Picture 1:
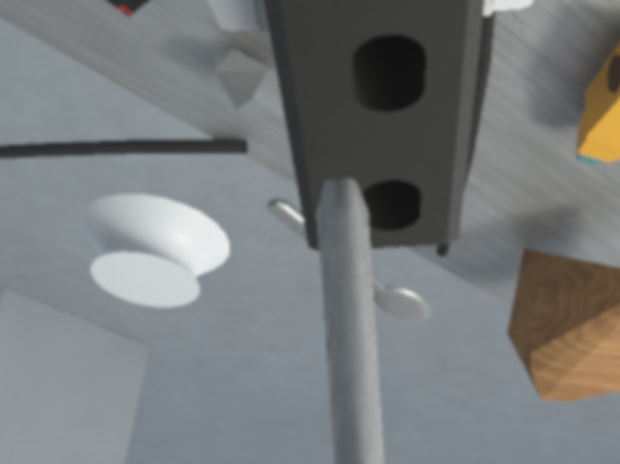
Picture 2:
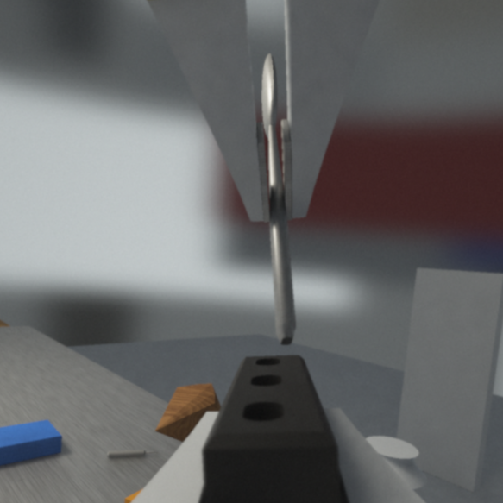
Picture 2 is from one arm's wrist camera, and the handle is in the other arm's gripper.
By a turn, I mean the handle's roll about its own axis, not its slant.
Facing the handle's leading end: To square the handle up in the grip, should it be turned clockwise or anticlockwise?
anticlockwise
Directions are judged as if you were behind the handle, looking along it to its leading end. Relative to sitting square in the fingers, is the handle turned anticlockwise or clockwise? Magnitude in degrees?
anticlockwise, 8.0 deg
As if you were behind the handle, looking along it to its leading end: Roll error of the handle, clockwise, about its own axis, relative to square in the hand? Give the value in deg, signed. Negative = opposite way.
-8.0
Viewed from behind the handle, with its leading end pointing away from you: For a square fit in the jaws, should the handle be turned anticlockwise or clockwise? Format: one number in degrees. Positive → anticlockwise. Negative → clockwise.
-8.0
